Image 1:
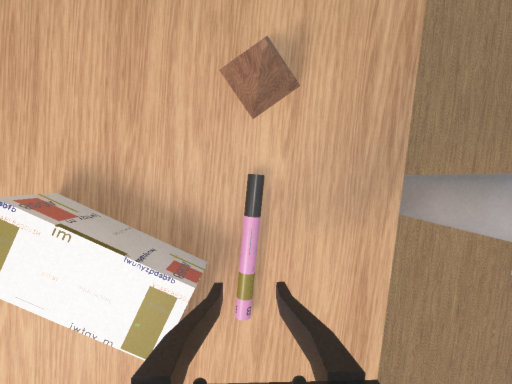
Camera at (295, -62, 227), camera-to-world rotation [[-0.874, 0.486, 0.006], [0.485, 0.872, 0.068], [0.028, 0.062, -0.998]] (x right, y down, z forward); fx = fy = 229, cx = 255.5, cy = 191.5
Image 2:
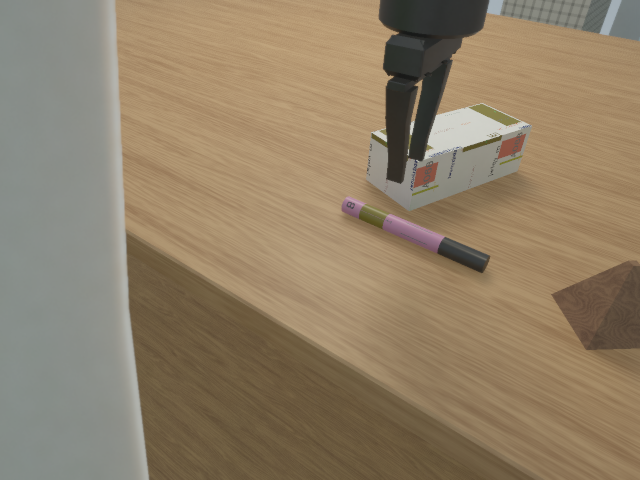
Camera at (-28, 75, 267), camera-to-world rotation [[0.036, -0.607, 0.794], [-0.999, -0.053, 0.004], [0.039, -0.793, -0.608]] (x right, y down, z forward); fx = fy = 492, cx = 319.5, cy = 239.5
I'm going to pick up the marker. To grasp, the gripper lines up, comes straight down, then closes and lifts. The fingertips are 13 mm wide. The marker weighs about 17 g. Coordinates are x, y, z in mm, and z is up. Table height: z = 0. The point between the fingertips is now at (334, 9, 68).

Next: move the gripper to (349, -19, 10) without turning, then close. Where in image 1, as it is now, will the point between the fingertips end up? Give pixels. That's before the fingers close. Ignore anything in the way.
(221, 244)

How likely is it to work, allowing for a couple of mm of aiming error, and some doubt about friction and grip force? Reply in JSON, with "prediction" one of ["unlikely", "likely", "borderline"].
{"prediction": "unlikely"}
